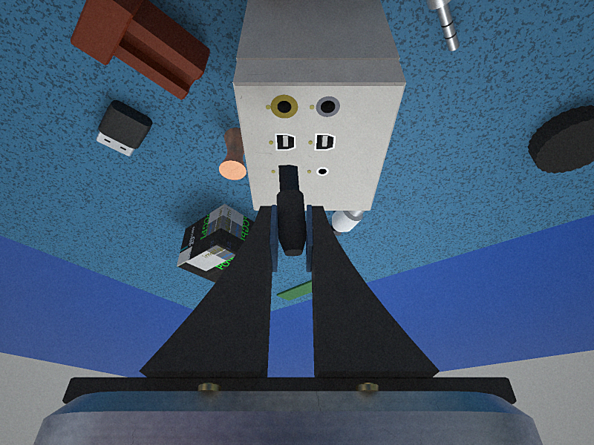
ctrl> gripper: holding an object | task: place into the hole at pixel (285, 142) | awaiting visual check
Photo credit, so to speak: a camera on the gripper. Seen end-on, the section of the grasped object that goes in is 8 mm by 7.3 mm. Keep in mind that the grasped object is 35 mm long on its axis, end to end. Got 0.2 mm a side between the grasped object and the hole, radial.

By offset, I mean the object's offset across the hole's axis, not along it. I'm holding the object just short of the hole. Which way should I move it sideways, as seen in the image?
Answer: Left.
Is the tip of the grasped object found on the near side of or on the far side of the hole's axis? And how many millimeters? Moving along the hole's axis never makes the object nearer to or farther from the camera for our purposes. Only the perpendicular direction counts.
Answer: near side, 8.9 mm
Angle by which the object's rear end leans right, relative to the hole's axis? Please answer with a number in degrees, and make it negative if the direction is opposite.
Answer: 4
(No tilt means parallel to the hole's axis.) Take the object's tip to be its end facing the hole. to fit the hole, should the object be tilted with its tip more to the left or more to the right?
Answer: right
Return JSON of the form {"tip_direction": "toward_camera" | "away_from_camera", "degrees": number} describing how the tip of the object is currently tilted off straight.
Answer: {"tip_direction": "toward_camera", "degrees": 11}
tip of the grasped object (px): (288, 170)
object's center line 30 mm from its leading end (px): (292, 240)
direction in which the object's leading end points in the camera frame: [-0.07, -0.90, 0.42]
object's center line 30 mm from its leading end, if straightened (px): (286, 233)
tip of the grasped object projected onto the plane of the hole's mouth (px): (289, 126)
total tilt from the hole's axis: 12 degrees
